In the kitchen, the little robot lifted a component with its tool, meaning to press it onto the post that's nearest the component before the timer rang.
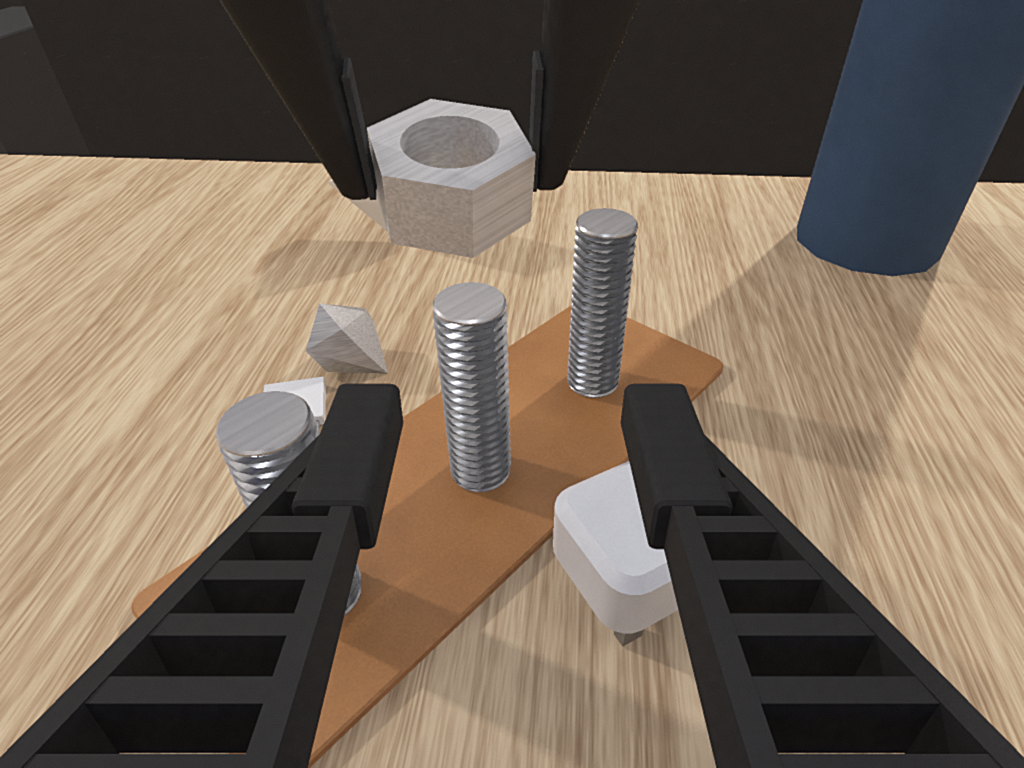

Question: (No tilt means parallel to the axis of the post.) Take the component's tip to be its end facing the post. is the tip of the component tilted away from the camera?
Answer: yes

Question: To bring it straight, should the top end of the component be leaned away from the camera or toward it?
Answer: Lean it 10.3 degrees away from the camera.

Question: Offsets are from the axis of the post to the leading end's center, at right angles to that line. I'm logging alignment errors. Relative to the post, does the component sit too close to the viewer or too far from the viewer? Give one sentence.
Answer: It sits too close to the viewer.

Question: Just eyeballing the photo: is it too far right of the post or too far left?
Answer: It's too far left.

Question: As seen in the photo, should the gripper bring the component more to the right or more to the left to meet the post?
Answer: It should bring it more to the right.

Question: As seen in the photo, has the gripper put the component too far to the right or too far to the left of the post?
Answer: It has put it too far to the left.

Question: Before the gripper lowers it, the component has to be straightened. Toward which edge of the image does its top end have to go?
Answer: Left

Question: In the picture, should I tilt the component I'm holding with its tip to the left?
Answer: No
